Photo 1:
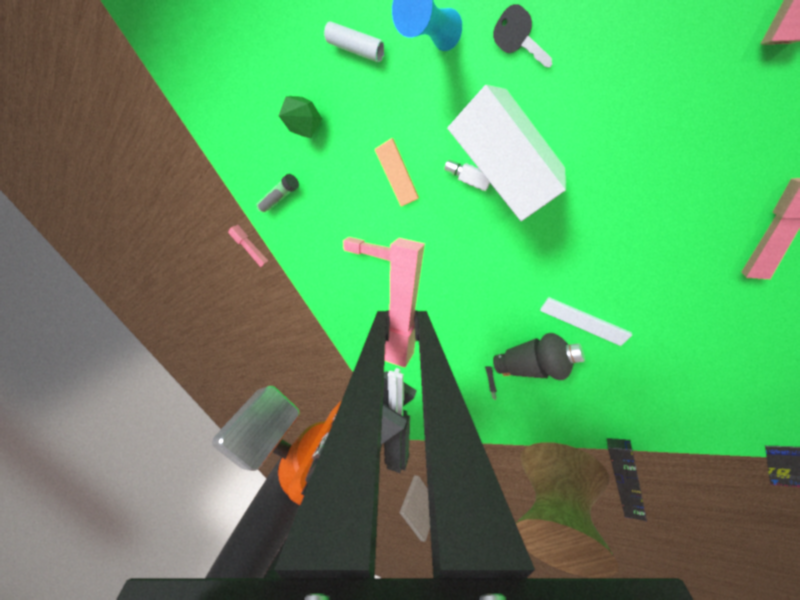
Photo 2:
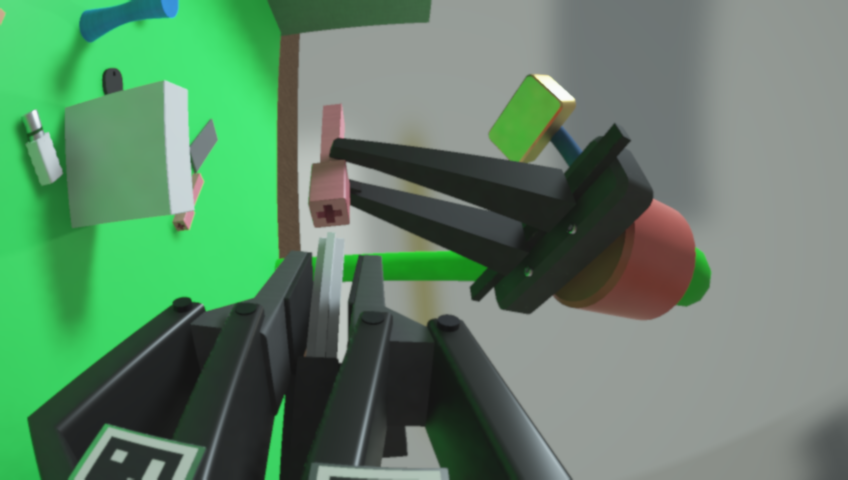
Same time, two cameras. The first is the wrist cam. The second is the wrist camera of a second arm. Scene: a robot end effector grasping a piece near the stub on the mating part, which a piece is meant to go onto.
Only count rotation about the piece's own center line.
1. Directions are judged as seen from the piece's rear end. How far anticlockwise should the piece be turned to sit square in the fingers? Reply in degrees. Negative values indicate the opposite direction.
24

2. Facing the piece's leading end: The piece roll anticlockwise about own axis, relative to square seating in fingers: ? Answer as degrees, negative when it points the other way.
24

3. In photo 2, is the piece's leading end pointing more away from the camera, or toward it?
Toward
